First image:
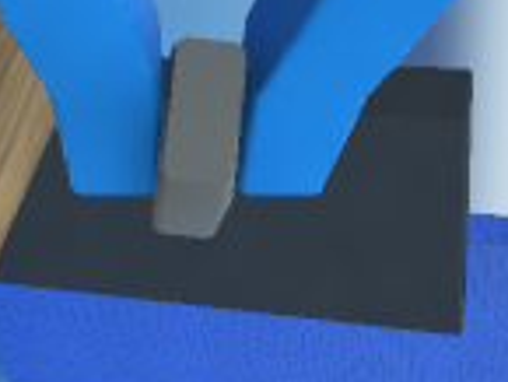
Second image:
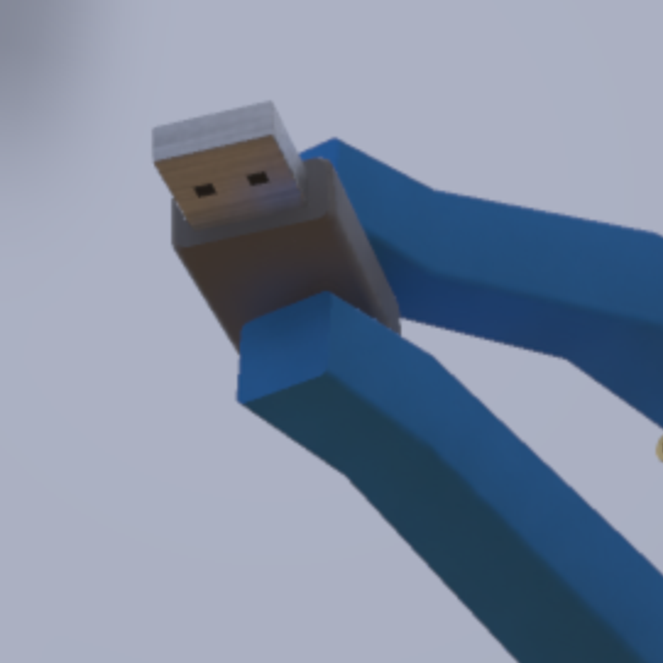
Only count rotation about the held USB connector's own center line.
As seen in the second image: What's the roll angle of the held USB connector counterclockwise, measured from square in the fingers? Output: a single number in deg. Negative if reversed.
7
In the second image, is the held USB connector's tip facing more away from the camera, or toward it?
toward
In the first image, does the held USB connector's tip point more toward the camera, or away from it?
away
